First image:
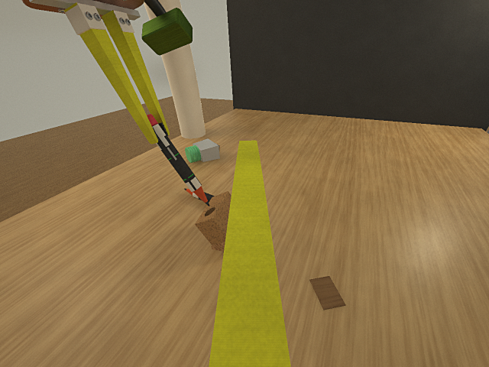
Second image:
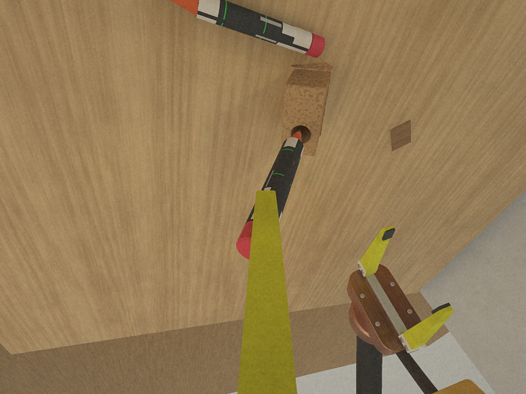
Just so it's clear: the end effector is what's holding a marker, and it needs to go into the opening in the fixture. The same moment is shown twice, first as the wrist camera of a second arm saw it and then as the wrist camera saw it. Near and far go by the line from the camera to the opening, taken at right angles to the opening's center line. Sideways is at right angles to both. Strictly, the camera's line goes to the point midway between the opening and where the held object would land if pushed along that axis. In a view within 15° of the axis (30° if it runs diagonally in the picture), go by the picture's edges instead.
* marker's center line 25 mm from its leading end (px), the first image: (198, 190)
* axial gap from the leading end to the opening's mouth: 4.1 mm

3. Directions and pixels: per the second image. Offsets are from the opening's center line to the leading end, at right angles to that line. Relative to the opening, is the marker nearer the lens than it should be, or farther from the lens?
Nearer

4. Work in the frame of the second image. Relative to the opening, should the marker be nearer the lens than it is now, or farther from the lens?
Farther
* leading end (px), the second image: (299, 130)
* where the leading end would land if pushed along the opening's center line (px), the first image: (211, 208)
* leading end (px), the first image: (209, 206)
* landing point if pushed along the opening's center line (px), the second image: (300, 128)
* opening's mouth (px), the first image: (209, 211)
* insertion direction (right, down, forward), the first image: [0.51, 0.78, 0.35]
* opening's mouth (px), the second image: (300, 135)
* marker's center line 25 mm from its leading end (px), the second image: (294, 144)
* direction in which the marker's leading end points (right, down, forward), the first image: [0.50, 0.81, 0.31]

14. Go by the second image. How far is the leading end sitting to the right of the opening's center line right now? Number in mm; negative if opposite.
-1.9
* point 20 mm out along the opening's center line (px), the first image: (200, 199)

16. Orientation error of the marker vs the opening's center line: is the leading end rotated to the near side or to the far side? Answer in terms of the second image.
far side

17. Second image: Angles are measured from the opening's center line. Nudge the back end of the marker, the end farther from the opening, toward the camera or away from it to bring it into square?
Away from it

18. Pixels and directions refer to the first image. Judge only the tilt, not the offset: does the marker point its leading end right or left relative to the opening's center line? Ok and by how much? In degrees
1.5 degrees left
